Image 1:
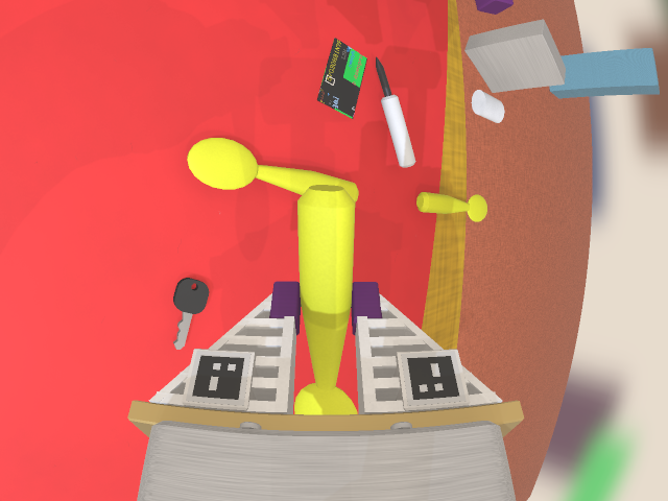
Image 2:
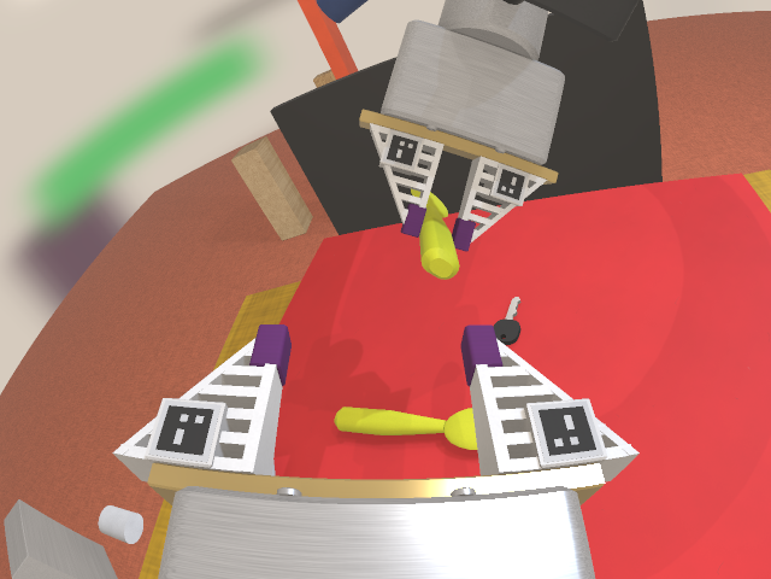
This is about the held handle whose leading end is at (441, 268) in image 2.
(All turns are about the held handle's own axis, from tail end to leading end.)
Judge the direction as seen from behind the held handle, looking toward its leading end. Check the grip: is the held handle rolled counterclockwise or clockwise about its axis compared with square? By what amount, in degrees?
counterclockwise, 16°
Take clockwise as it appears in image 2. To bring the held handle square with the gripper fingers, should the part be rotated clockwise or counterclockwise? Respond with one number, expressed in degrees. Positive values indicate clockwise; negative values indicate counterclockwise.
-16
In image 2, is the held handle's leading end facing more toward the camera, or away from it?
toward
